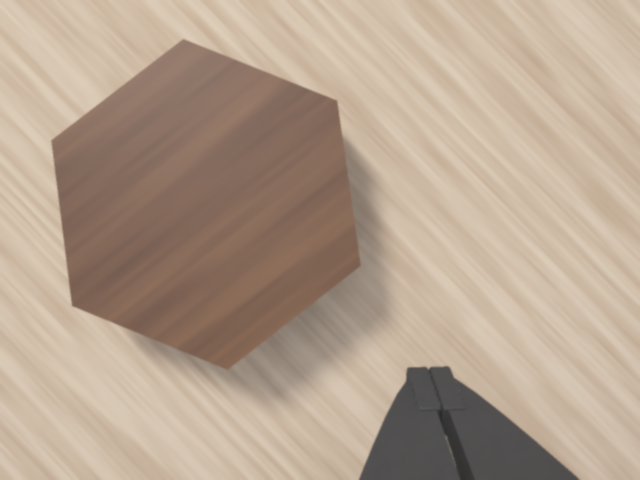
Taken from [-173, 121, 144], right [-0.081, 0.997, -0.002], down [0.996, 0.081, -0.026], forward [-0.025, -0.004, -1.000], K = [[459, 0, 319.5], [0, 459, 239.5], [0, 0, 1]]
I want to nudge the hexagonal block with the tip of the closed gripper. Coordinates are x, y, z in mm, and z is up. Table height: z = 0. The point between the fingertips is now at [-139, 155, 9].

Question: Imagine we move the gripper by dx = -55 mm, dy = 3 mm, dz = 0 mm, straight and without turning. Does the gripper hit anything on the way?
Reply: No
